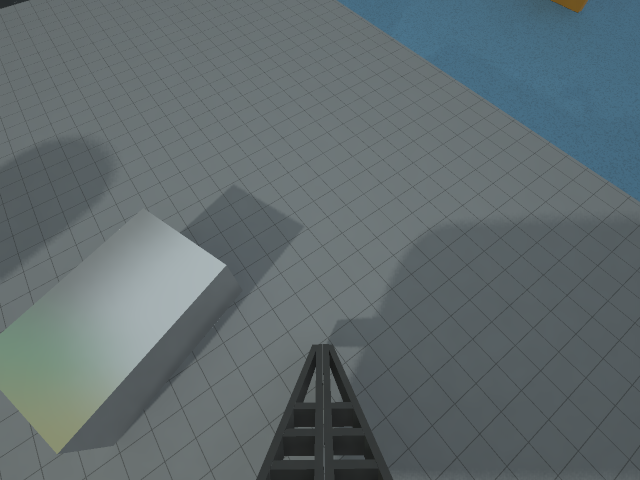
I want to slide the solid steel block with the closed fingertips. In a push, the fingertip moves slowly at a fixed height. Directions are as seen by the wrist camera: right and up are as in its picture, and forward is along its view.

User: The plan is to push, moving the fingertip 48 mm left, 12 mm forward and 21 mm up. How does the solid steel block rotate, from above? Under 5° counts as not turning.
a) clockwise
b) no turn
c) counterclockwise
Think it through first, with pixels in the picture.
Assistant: The push goes from (322, 351) to (199, 289).
In the picture, it goes mostly left.
The center of mass is at (129, 319). Projected to the push's height, it's at (137, 322).
The push's line passes above the center of mass.
Pushing left, above the center of mass, turns it counterclockwise.
Answer: c

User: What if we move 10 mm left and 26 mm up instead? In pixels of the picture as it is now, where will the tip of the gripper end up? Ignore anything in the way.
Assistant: (293, 279)

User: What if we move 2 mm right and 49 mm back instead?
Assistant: (334, 436)
